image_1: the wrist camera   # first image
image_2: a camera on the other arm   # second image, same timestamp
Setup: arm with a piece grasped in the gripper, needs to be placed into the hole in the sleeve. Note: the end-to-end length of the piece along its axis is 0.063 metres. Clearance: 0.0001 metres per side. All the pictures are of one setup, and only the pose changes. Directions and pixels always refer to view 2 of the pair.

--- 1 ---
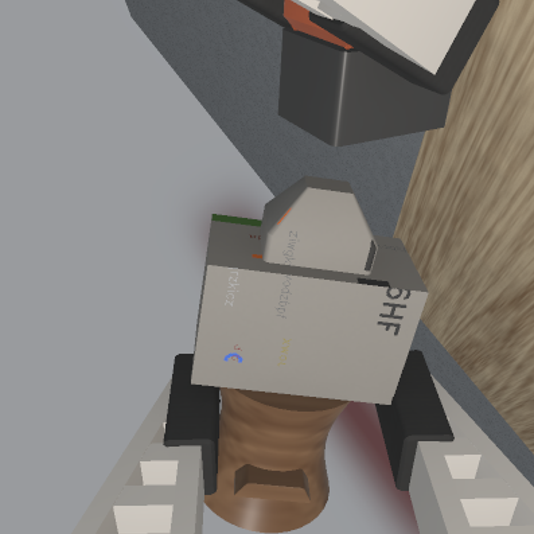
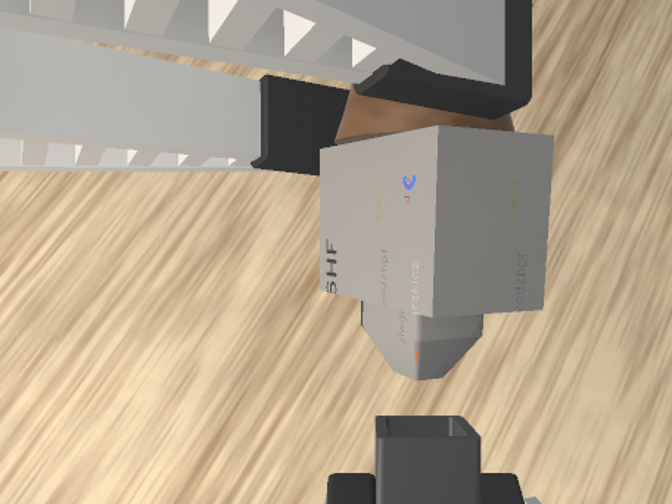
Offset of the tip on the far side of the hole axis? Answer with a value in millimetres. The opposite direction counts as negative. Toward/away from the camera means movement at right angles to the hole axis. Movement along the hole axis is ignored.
-5.9

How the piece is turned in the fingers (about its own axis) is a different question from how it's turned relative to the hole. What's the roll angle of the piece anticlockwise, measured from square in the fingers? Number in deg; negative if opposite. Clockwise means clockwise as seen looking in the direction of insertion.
0
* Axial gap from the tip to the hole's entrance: 9.1 mm

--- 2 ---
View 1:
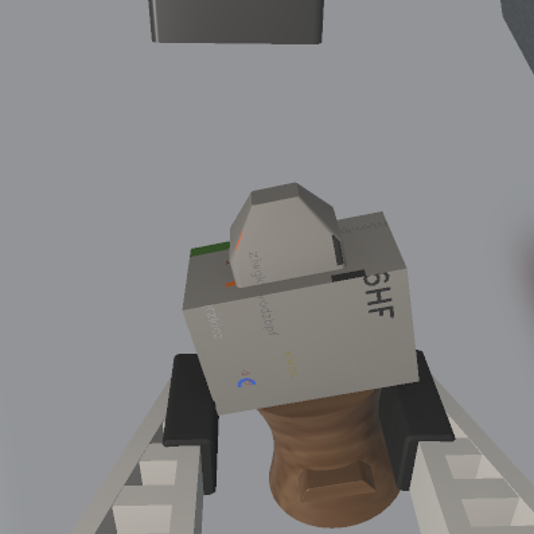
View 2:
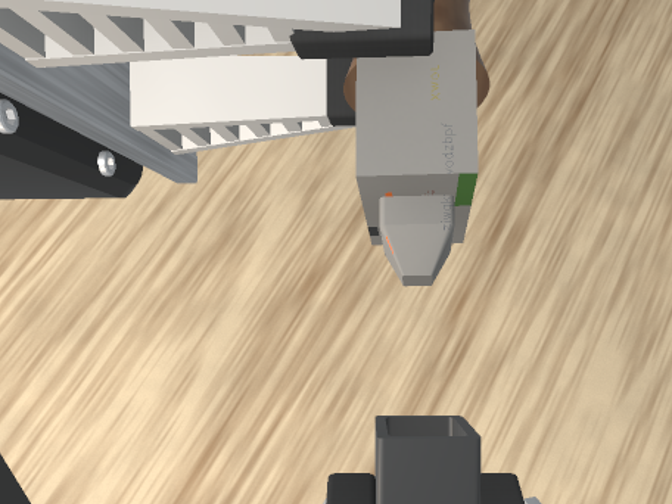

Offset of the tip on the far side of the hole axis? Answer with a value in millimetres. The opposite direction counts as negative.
4.8

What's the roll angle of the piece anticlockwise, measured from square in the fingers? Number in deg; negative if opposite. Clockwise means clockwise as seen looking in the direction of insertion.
0
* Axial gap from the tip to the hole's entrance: 23.8 mm

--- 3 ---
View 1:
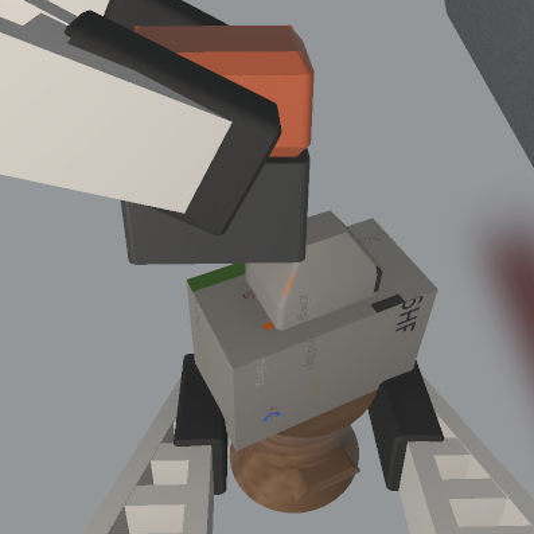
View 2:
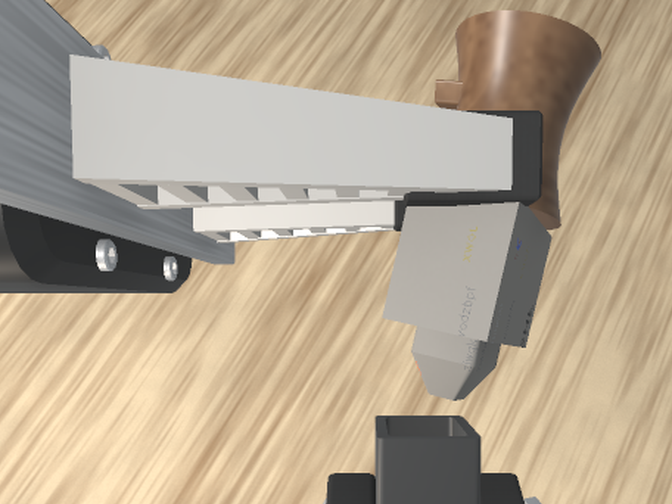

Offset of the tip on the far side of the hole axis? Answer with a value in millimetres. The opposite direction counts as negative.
13.8

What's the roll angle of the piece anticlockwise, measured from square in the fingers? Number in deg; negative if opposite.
-24
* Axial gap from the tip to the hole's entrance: 3.0 mm
